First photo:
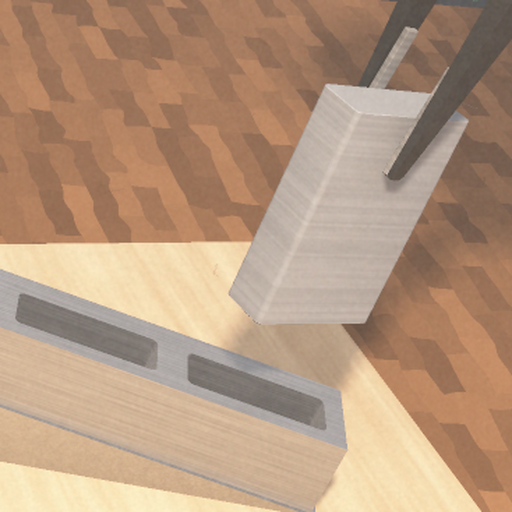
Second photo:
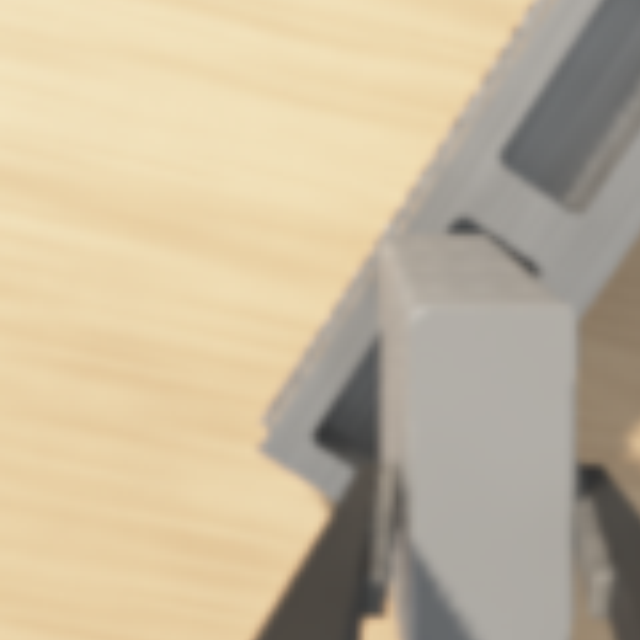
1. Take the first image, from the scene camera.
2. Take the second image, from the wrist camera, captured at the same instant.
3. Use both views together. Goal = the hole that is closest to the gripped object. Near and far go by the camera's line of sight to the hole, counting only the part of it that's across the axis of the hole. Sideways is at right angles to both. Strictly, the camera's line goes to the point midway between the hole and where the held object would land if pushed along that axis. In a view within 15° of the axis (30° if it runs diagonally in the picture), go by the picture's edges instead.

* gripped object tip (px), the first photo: [297, 308]
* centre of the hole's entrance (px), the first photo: [256, 391]
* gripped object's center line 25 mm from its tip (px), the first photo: [331, 238]
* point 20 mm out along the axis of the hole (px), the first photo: [283, 340]
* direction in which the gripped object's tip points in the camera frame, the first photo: [-0.32, 0.81, 0.48]
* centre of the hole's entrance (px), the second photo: [425, 356]
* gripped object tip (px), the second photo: [437, 390]
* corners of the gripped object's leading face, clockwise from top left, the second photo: [378, 235], [494, 234], [492, 536], [382, 539]
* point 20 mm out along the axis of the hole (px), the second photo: [427, 377]
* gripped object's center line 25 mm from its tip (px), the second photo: [452, 429]
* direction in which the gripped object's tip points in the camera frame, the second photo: [-0.09, -0.24, 0.97]
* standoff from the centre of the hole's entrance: 31.4 mm
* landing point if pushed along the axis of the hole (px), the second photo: [432, 355]
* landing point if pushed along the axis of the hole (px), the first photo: [254, 389]

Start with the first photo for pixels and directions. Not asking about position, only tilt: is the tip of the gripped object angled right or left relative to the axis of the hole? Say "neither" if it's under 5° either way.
neither

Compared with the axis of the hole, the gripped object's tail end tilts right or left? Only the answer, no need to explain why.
left

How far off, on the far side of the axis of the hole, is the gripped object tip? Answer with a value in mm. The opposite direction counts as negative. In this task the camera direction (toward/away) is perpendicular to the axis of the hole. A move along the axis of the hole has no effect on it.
0.7

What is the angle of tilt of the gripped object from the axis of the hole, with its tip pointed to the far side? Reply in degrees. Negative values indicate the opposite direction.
-2.7

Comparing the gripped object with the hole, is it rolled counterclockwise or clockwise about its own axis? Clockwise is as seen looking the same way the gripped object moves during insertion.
counterclockwise

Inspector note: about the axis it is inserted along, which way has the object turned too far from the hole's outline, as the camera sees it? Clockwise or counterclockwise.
counterclockwise
